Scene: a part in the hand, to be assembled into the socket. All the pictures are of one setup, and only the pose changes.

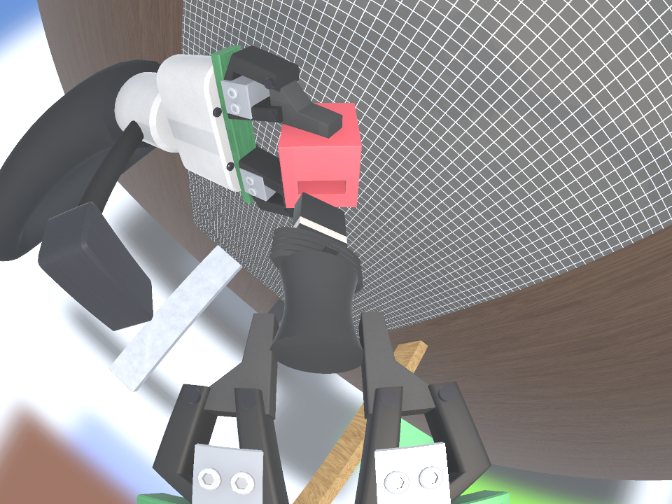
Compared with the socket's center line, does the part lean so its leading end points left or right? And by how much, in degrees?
0 degrees
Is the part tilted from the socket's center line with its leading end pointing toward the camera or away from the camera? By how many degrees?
away, 9 degrees
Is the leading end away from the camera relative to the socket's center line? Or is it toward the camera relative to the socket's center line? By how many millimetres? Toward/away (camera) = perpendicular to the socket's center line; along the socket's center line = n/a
away, 5 mm
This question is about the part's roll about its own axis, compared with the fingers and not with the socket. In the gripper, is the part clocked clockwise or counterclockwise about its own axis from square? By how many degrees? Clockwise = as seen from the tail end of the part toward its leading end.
clockwise, 31 degrees
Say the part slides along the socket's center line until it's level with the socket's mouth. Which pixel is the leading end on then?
[319, 195]
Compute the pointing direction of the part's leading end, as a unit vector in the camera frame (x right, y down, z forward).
[-0.03, -0.70, 0.72]
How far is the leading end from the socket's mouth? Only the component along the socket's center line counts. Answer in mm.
7 mm

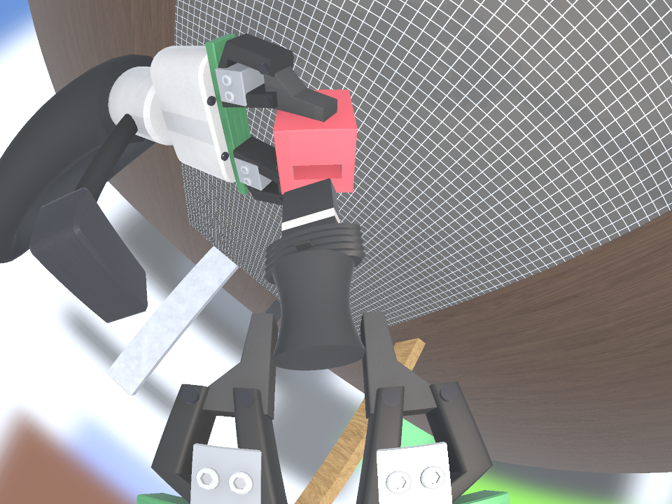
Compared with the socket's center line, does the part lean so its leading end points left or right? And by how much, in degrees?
left, 2 degrees
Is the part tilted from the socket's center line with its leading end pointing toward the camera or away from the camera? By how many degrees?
0 degrees
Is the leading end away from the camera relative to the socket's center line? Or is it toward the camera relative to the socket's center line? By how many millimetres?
away, 2 mm
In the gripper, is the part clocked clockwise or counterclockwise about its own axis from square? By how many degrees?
counterclockwise, 19 degrees
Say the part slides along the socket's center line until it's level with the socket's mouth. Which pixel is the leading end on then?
[309, 175]
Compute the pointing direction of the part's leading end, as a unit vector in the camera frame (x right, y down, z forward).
[-0.08, -0.80, 0.60]
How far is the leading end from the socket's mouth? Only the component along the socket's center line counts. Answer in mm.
10 mm

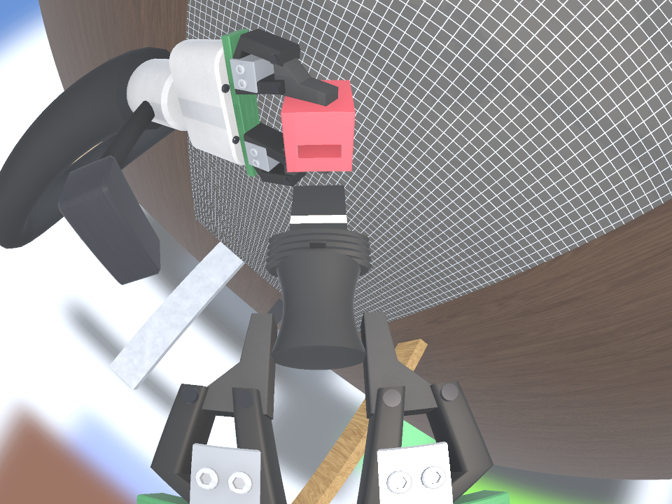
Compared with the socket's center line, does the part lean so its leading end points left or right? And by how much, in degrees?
0 degrees
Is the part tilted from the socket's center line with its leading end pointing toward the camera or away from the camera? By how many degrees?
0 degrees
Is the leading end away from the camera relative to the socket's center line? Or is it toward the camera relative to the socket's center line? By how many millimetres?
0 mm
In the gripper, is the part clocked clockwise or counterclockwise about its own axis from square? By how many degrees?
0 degrees
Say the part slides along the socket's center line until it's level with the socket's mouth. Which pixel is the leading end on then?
[319, 151]
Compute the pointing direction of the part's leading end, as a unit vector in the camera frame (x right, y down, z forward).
[-0.03, -0.79, 0.61]
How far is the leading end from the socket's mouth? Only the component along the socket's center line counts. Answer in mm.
29 mm

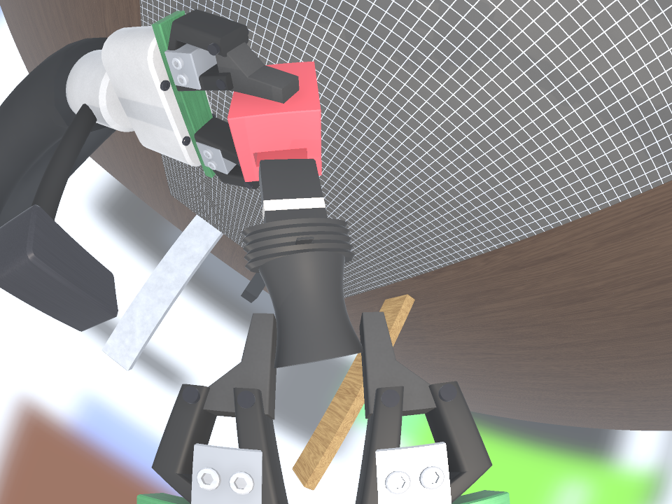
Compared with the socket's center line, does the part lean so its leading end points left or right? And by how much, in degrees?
left, 6 degrees
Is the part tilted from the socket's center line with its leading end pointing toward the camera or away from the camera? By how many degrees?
toward, 9 degrees
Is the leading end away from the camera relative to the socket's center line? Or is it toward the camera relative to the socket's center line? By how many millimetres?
toward, 3 mm
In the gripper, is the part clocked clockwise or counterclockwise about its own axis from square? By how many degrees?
clockwise, 14 degrees
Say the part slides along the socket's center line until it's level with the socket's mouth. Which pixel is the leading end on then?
[286, 151]
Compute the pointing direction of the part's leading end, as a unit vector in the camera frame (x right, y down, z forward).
[-0.20, -0.92, 0.33]
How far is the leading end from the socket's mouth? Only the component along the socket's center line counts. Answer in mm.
7 mm

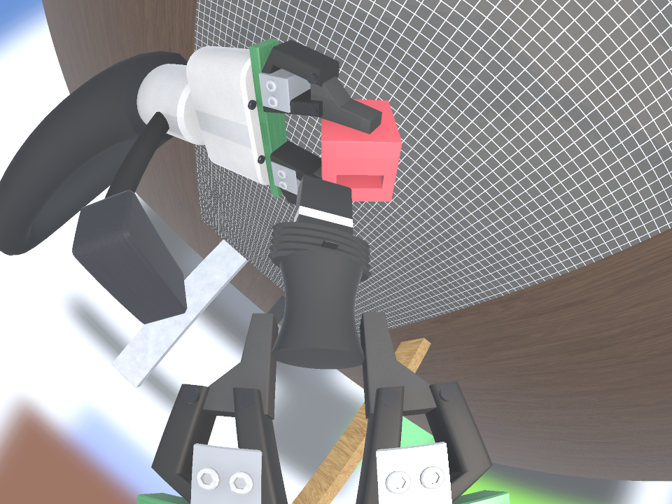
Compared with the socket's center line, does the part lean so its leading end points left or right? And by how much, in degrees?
right, 1 degree
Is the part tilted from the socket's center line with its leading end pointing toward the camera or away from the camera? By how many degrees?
toward, 2 degrees
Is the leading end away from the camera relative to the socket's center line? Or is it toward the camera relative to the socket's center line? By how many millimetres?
toward, 7 mm
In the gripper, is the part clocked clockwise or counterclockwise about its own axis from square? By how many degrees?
clockwise, 21 degrees
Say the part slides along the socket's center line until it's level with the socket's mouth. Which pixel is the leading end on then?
[324, 170]
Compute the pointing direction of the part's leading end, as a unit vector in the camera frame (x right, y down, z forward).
[0.01, -0.82, 0.57]
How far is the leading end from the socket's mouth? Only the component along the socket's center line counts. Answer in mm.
10 mm

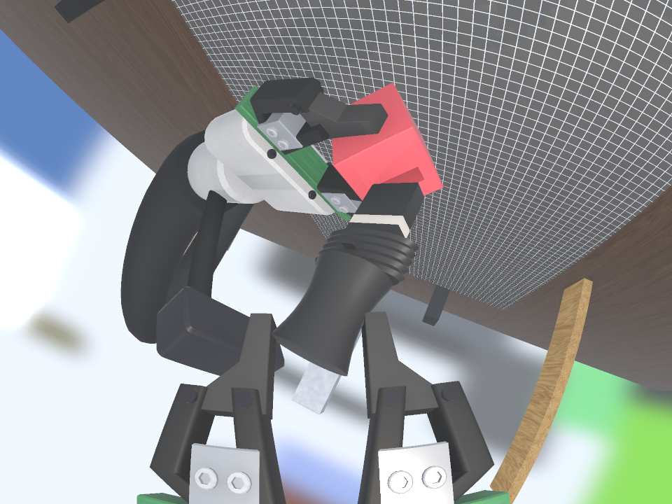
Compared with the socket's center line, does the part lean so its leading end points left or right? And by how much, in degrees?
right, 31 degrees
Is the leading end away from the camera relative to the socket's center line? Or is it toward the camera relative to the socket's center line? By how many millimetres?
toward, 2 mm
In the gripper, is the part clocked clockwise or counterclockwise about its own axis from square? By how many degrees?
counterclockwise, 33 degrees
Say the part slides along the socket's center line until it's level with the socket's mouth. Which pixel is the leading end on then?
[396, 180]
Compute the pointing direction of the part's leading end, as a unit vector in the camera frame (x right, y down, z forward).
[0.47, -0.78, 0.42]
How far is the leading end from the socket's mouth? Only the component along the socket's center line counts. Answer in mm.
5 mm

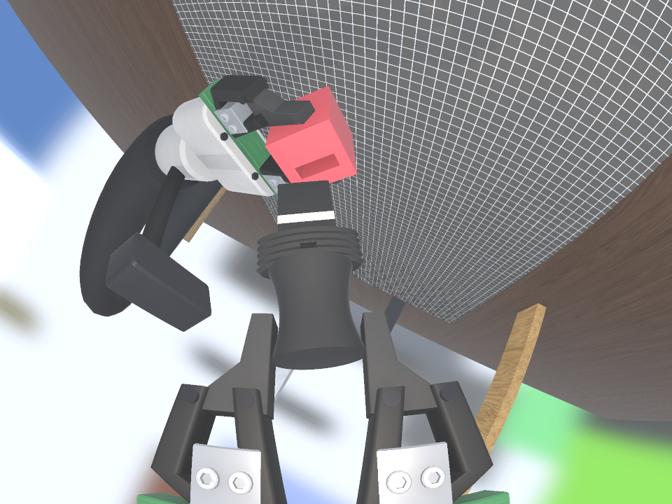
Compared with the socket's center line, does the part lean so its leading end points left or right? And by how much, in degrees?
left, 6 degrees
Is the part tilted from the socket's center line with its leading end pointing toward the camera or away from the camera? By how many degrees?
toward, 2 degrees
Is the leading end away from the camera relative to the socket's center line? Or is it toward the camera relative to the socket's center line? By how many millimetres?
toward, 8 mm
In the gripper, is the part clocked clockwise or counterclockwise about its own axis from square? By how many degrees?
0 degrees
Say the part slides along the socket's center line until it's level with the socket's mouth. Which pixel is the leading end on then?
[306, 151]
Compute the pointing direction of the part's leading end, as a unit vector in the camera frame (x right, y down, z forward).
[-0.12, -0.81, 0.57]
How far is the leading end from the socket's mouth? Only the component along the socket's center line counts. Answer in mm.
26 mm

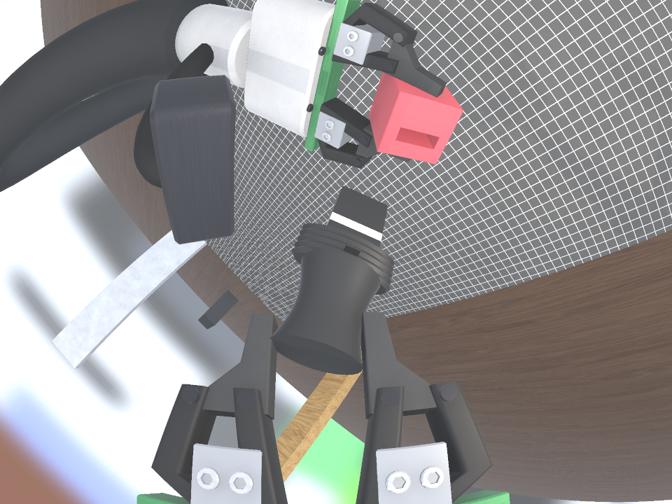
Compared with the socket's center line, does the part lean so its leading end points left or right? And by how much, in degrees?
right, 14 degrees
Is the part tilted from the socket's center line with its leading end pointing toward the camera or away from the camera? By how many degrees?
away, 9 degrees
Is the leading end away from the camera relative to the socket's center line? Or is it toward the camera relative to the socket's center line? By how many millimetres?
away, 1 mm
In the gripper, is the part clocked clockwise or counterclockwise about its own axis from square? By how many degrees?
clockwise, 19 degrees
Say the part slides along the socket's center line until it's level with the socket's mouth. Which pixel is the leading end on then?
[356, 154]
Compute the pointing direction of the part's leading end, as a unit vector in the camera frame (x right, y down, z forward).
[0.24, -0.73, 0.64]
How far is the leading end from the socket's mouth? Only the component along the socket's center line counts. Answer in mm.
33 mm
